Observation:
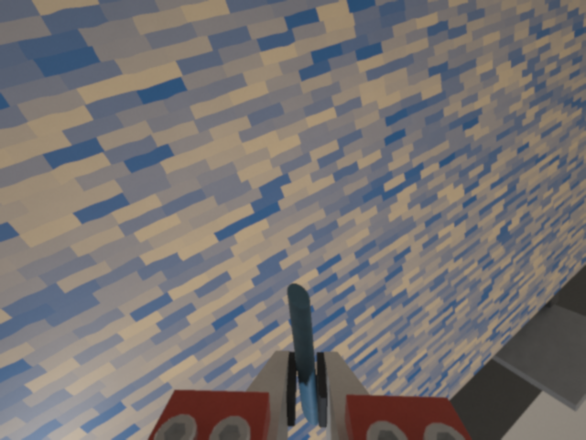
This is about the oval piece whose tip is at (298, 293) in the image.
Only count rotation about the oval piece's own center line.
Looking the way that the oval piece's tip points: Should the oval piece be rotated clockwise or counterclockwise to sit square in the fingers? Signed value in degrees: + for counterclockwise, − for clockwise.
21.8
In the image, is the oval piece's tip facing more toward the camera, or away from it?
Toward
